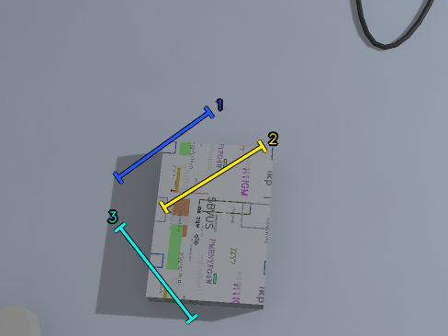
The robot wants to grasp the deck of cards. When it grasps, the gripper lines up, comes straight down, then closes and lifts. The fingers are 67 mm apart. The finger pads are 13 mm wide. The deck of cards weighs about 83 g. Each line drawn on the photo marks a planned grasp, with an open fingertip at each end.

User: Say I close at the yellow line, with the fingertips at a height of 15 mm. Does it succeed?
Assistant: No.
